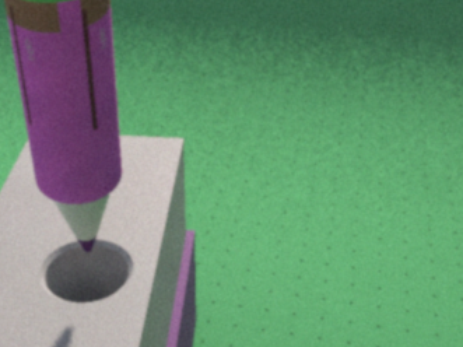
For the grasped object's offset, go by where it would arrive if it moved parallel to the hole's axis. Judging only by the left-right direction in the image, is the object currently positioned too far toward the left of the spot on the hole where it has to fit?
No

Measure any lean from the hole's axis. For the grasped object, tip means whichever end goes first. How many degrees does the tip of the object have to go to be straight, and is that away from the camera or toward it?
8°, toward the camera

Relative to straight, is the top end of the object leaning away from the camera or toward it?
It leans 8 degrees toward the camera.

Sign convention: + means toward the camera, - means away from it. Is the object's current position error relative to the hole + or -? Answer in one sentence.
The error is +.
